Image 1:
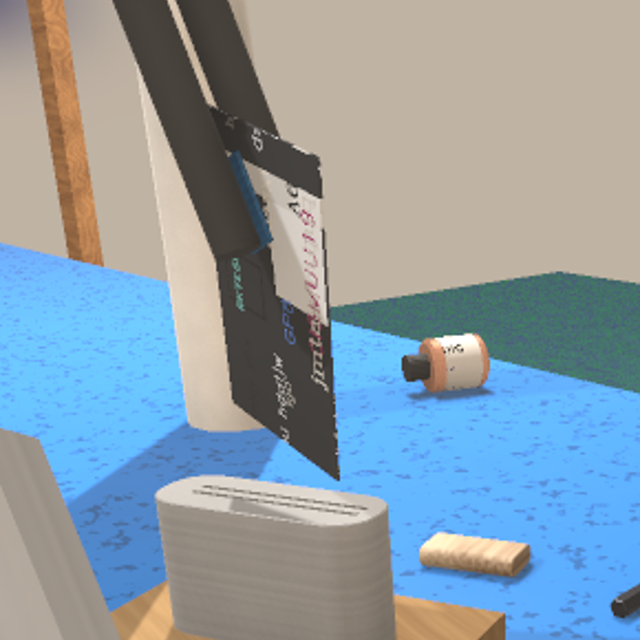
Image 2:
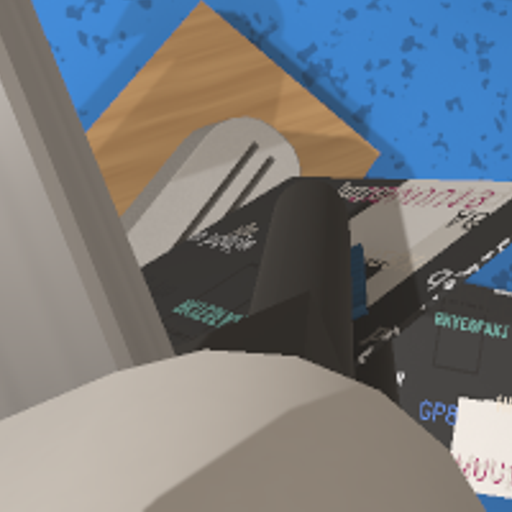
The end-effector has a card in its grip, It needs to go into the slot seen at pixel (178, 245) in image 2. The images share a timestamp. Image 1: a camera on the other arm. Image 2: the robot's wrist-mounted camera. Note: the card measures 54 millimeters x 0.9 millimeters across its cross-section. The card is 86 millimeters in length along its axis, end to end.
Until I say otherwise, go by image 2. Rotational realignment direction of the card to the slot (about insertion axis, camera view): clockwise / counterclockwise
counterclockwise

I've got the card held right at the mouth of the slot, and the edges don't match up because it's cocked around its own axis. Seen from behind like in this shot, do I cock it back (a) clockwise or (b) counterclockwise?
b

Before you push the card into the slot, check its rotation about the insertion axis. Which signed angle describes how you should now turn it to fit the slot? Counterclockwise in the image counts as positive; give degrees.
+25°

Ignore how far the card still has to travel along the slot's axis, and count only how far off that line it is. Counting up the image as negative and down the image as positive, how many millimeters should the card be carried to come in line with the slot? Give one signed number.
+1.9 mm

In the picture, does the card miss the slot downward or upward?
It misses upward in the picture.

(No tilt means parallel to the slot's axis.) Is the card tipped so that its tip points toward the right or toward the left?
Its tip points toward the left.

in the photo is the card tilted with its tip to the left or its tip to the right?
left

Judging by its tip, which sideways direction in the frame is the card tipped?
Left
